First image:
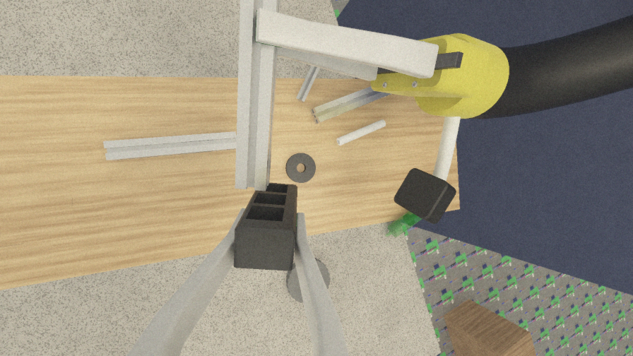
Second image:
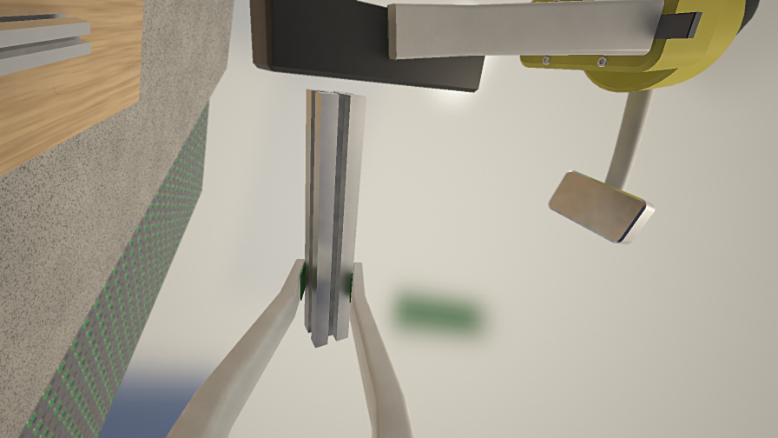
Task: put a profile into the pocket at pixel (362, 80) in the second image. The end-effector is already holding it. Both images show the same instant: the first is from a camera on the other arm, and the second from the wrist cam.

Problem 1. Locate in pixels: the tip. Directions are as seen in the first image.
[253, 185]
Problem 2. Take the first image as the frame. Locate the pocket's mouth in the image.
[270, 198]
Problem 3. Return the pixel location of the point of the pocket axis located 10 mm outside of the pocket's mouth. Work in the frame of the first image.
[271, 184]
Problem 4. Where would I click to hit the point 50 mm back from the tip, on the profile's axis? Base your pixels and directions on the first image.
[256, 112]
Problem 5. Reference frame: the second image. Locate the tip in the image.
[335, 92]
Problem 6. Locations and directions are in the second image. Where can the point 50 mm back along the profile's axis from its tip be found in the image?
[331, 199]
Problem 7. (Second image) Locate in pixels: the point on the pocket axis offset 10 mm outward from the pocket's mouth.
[361, 106]
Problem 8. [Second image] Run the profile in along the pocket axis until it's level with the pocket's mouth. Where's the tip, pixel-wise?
[336, 76]
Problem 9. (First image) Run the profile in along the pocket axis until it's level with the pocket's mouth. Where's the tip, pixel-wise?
[252, 194]
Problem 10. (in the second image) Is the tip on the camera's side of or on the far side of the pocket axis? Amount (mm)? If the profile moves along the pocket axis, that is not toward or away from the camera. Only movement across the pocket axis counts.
far side, 9.9 mm
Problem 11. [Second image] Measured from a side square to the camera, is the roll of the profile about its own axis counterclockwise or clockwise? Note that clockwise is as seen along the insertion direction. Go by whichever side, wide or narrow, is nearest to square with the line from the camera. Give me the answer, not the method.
clockwise
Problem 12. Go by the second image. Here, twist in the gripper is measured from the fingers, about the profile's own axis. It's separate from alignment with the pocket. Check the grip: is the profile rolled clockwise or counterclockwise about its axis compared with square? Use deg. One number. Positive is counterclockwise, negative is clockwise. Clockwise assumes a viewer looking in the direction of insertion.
-27
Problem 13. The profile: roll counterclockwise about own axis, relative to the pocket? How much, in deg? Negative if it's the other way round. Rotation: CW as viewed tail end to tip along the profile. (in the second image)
-1
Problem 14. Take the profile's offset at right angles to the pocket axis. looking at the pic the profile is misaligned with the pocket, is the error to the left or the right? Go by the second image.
to the left
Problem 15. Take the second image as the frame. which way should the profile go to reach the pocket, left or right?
right
